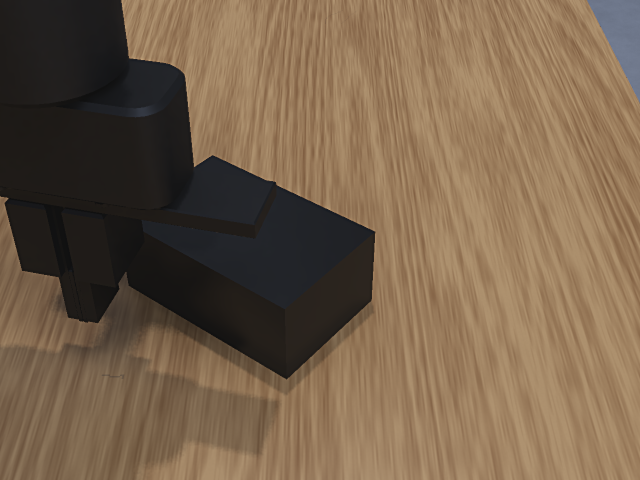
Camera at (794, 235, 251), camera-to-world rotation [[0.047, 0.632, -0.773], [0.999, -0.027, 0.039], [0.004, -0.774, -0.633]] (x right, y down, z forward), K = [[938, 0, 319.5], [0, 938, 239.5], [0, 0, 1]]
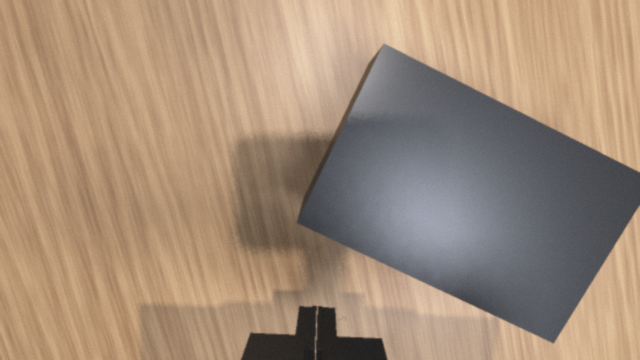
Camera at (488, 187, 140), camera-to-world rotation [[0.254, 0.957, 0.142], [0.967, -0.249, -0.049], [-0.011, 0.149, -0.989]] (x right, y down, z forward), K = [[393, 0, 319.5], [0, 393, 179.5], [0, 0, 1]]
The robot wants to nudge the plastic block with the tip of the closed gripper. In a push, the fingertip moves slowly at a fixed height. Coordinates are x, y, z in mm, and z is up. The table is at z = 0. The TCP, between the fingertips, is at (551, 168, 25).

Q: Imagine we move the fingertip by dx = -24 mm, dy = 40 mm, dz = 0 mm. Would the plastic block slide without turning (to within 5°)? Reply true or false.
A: true
